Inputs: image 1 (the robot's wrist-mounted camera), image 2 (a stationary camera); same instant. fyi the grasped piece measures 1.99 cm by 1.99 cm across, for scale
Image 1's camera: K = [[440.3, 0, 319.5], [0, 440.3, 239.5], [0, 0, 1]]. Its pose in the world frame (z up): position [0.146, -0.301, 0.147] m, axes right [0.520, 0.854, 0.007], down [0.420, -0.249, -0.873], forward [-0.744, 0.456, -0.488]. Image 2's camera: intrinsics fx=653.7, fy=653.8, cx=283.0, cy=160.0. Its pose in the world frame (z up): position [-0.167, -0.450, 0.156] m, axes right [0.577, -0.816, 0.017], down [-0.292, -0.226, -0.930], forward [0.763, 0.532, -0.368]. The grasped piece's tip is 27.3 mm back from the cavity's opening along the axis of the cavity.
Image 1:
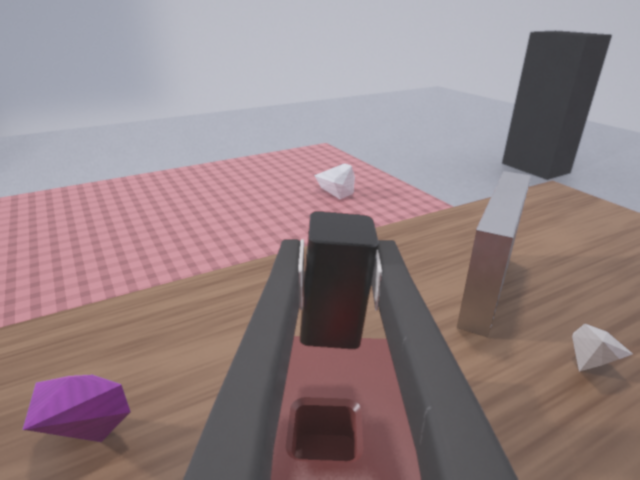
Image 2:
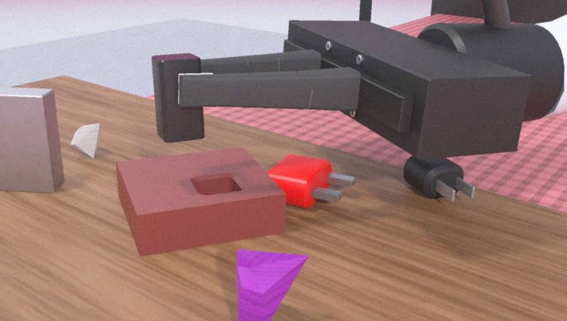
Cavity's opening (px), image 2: [217, 183]
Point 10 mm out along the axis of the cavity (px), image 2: [217, 165]
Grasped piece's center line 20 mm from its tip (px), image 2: [178, 95]
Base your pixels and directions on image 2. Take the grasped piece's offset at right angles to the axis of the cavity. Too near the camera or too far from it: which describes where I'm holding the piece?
Too near the camera.
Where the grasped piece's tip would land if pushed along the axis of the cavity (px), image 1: [328, 386]
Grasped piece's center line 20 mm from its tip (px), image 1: [336, 278]
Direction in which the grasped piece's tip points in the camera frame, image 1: [-0.09, 0.87, 0.49]
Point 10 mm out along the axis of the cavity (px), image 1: [325, 406]
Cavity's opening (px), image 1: [325, 427]
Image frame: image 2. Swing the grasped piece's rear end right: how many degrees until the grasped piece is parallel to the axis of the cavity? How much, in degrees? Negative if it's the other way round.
+1
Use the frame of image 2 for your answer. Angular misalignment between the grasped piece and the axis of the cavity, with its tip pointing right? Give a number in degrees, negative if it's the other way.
+1
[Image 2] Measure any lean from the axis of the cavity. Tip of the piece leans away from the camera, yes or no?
No
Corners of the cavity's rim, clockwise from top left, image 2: [192, 178], [231, 173], [243, 188], [202, 194]
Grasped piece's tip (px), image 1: [329, 328]
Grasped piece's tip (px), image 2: [180, 136]
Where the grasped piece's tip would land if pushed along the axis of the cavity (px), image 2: [183, 187]
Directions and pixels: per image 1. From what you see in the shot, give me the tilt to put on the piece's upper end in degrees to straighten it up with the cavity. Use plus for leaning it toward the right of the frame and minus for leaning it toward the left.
-5°
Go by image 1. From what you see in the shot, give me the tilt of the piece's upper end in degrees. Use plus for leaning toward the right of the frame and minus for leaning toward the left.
5°
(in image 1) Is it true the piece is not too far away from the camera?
No
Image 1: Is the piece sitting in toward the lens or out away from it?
out
